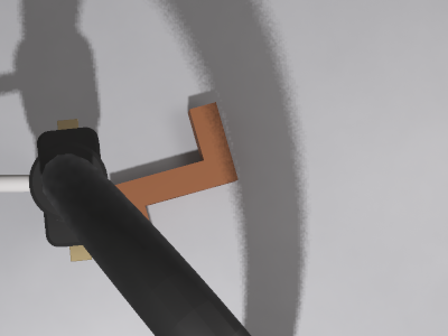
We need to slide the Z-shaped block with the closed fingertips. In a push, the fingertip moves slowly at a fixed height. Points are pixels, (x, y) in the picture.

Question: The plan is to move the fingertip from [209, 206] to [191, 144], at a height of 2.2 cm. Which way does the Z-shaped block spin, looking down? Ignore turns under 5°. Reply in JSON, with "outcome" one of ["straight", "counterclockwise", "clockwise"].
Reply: {"outcome": "counterclockwise"}
